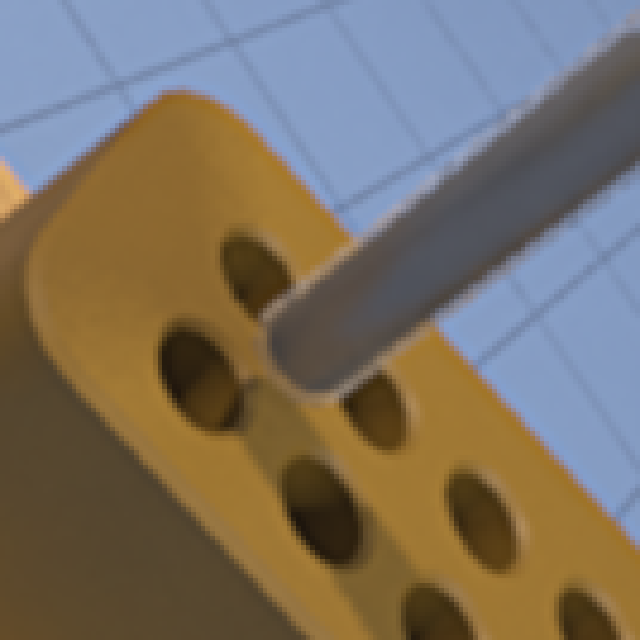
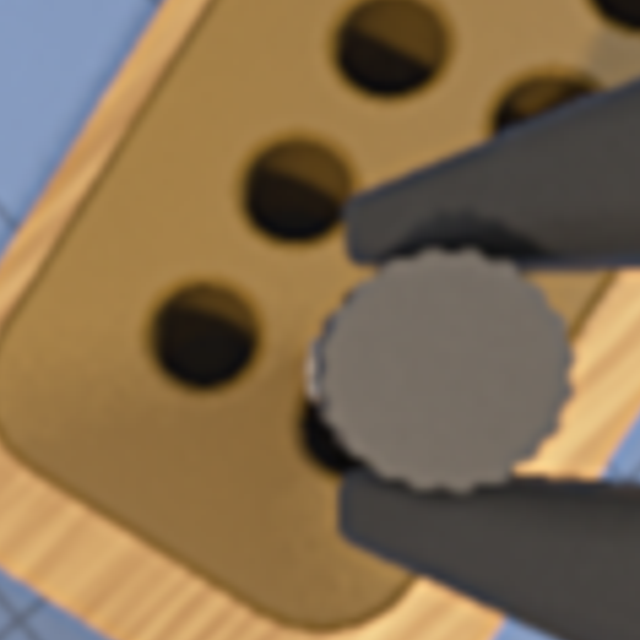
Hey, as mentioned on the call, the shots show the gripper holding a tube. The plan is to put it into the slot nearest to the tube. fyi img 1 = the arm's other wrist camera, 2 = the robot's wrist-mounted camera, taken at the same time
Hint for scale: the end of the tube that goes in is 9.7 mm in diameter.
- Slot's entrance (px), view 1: [206, 376]
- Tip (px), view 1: [296, 358]
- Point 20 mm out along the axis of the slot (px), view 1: [361, 277]
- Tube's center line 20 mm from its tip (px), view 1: [438, 249]
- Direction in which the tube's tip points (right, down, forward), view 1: [-0.54, 0.60, 0.59]
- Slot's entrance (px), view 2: [357, 425]
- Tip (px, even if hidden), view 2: [360, 368]
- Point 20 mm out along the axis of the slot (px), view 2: [367, 403]
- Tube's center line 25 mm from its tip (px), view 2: [377, 369]
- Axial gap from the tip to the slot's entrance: 7.1 mm
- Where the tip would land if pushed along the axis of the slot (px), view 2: [357, 377]
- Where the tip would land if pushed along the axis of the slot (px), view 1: [243, 391]
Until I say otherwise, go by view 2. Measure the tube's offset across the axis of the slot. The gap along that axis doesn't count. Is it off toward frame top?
Yes
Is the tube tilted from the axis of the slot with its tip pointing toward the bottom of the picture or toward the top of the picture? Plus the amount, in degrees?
7° up
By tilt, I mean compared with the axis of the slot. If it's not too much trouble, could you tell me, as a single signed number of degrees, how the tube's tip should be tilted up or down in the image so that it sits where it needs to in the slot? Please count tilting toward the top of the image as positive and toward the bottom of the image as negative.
-7°
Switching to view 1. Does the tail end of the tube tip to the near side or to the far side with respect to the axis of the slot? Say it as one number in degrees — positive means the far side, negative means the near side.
-5
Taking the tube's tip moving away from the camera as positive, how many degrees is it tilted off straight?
5°
